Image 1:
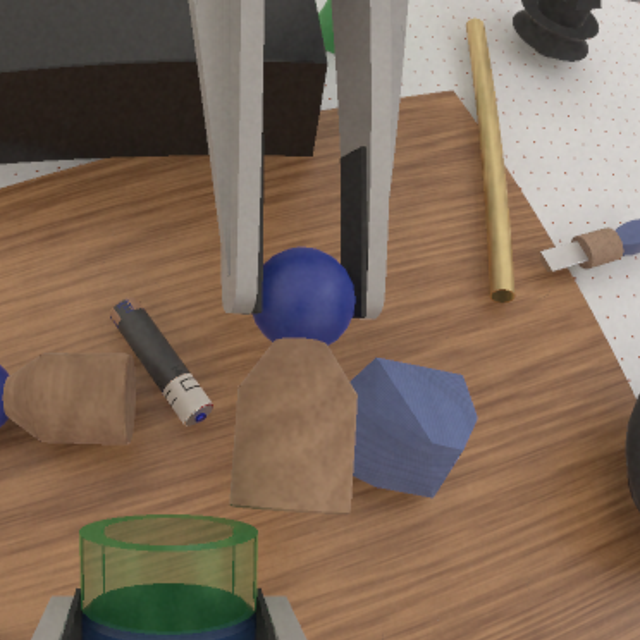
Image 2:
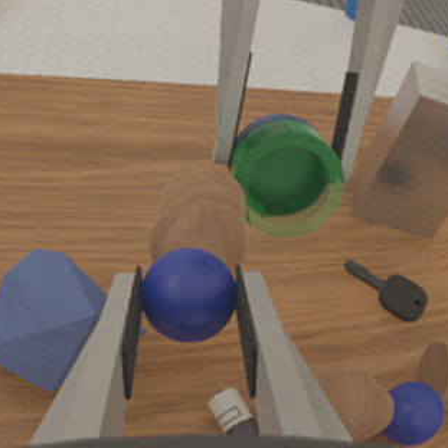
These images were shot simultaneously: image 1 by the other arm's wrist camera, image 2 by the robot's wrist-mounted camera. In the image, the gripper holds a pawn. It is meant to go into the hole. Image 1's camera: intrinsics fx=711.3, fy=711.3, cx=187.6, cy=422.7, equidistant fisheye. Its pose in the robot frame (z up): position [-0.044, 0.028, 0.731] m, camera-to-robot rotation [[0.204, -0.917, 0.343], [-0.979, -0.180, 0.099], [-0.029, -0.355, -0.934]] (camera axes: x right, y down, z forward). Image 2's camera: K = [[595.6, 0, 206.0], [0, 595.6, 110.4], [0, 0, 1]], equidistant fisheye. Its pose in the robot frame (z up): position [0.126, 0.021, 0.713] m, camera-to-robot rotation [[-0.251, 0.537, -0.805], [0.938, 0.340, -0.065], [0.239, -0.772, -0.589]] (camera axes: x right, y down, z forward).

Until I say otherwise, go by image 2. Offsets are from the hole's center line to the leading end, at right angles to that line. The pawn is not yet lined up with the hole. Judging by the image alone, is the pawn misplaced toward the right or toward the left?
Toward the left

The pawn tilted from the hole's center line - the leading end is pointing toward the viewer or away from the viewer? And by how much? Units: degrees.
6 degrees toward

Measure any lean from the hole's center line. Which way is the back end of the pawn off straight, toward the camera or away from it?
Away from the camera, by 6°.

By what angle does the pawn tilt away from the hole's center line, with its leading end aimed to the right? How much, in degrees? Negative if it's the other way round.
8

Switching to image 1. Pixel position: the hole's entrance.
(168, 530)

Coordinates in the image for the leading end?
(289, 510)

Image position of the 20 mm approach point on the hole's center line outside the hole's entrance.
(168, 430)

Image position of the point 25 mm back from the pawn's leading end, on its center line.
(297, 394)

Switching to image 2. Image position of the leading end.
(203, 202)

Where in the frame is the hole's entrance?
(289, 186)

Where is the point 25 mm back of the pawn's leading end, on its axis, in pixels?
(196, 247)

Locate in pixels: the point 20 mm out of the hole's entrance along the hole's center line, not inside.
(301, 211)

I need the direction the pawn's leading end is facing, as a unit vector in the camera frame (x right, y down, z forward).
[0.07, -0.35, 0.93]

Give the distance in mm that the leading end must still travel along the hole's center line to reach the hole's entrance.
2 mm

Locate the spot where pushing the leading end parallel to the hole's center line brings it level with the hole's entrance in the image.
(203, 200)

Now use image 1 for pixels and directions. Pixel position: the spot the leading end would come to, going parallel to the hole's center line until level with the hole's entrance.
(289, 521)

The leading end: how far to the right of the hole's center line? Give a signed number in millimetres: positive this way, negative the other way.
25
